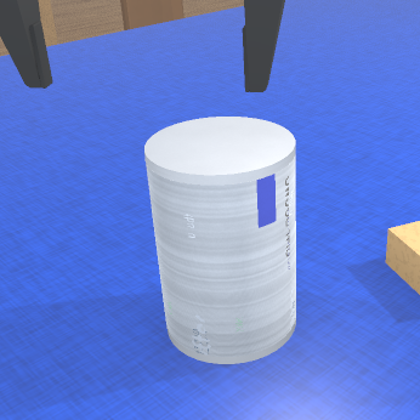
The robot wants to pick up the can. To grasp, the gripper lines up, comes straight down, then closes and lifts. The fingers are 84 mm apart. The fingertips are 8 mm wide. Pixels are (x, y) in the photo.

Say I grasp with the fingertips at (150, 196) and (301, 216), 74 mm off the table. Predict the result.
It's held firmly, and lifts cleanly.
